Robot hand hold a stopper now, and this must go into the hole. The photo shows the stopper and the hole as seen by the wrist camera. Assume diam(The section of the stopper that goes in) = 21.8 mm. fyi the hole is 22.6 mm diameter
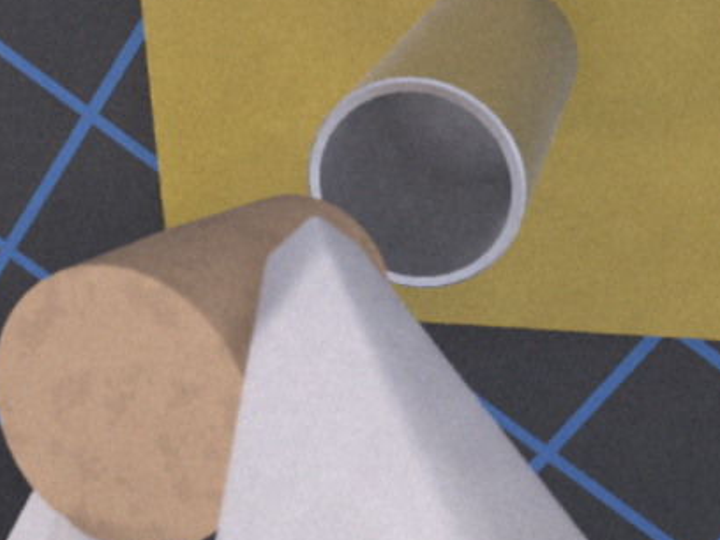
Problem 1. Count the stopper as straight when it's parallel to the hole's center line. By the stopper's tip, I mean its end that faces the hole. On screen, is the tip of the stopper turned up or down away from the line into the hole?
down

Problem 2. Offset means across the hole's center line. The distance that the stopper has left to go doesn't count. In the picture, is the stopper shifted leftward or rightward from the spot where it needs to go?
It's shifted leftward.

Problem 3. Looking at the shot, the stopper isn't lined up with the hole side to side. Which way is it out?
Left

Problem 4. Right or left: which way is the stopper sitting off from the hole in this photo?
left

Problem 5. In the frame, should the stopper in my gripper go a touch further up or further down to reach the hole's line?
up

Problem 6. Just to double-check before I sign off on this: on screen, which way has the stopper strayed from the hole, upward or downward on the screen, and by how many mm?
Downward, 2.2 mm

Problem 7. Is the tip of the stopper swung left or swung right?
It's swung right.

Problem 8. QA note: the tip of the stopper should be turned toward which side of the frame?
Left

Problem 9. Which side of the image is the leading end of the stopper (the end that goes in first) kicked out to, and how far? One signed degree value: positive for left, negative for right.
-8.6°
